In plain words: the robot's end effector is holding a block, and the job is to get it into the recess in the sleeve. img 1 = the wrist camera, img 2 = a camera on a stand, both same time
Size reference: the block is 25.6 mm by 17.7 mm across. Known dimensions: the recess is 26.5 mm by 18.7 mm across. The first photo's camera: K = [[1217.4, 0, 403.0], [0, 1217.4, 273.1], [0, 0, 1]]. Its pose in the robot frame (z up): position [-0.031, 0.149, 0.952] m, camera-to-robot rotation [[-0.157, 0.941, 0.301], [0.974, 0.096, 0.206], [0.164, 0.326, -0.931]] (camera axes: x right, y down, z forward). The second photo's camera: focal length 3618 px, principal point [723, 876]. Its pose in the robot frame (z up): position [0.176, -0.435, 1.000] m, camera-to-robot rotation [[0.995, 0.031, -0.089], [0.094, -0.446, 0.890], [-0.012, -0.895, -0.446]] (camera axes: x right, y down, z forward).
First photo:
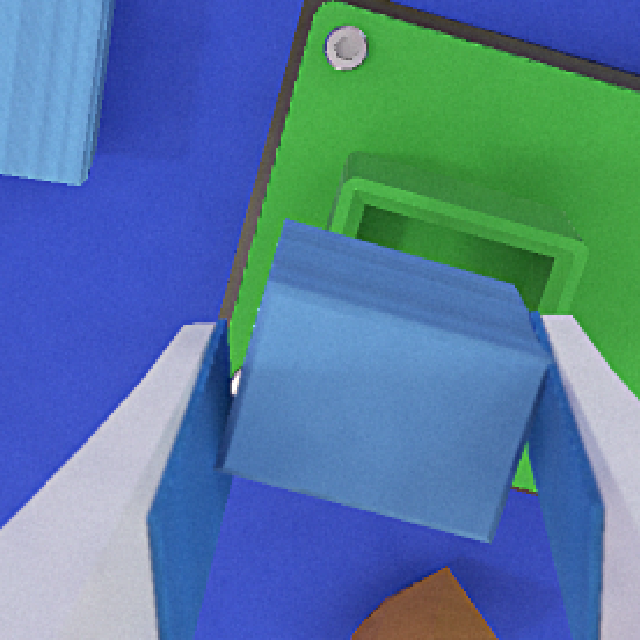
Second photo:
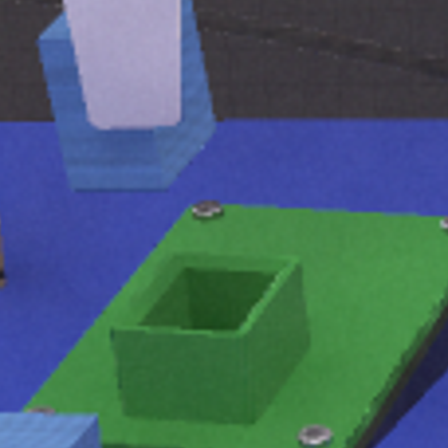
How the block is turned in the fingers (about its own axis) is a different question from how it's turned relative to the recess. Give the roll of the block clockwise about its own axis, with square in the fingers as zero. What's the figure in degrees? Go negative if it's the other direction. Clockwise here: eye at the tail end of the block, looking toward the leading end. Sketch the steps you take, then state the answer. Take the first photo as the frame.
Across its leading end, its midline runs from [270, 296] to [481, 355]
Square in the fingers, that would run from [266, 329] to [486, 323]
So it's rolled about 18° clockwise
Answer: 18
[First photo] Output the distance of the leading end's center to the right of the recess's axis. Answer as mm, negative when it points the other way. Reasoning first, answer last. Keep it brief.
Leading end at [376, 326], recess at [441, 300]
Gap along the axis ≈ 29.0 mm
Pushed straight in, it lands at [375, 253]
Its miss has a component of 60.5 px to the left
Scale that way ≈ 7.54 px/mm
Offset = 60.5 / 7.54 = 8.0 mm
Answer: -8.0
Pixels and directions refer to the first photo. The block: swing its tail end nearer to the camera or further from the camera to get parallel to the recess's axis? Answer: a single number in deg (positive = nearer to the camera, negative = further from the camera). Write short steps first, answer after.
If it were straight, the block would be seen about 19° from end-on
It's seen about 16° from end-on
Its tail end leans 19 - 16 = 3° nearer to the camera, so its leading end points further from the camera
Answer: -3
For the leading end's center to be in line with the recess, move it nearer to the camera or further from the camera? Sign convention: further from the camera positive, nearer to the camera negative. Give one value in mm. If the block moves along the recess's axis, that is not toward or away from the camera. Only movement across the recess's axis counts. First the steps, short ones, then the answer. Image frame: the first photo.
The first photo: leading end at [376, 326], recess at [441, 300]
The second photo: leading end at [145, 164], recess at [206, 291]
Let g be the gap along the axis, d the offset away from the first photo's camera, and s the offset to the right in the first photo
s ≈ -8.0 mm
In the first photo it looks 1.6 mm out along the axis: 0.32 g + 0.95 d + 0.07 s = 1.6
In the second photo it looks 23.0 mm out along the axis: 0.91 g - 0.01 d + 0.42 s = 23.0
Solving: g = 28.9 mm, d = -7.5 mm
Answer: 7.5
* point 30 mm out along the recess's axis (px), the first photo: [456, 385]
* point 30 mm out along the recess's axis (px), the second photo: [184, 136]
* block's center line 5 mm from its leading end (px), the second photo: [139, 137]
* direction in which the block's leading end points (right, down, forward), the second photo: [0.10, 0.82, 0.56]
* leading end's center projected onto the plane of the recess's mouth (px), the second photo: [167, 315]
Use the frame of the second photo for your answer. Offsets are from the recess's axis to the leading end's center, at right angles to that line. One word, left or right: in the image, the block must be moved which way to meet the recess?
right
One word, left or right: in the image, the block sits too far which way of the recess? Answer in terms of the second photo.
left
